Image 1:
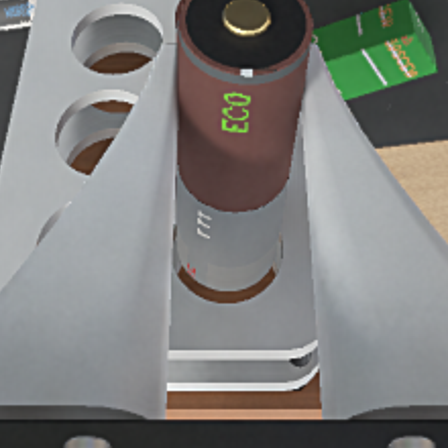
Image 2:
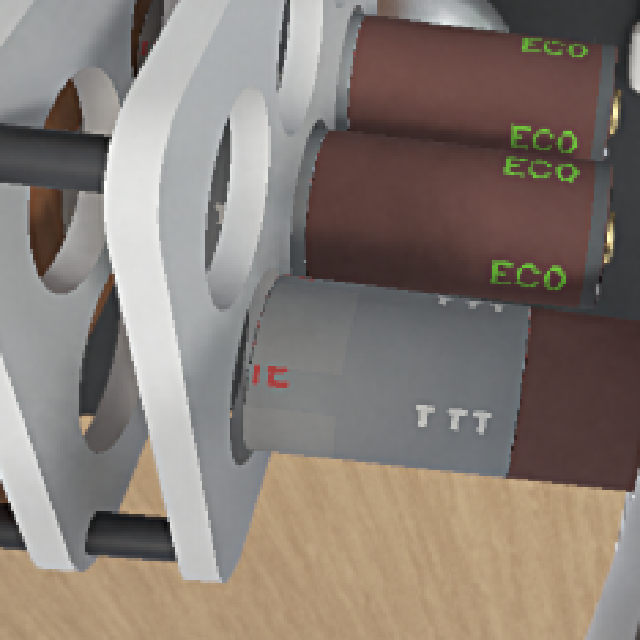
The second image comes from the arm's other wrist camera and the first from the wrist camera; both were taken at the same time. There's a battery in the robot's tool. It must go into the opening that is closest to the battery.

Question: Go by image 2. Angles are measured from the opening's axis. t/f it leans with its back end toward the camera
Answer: false
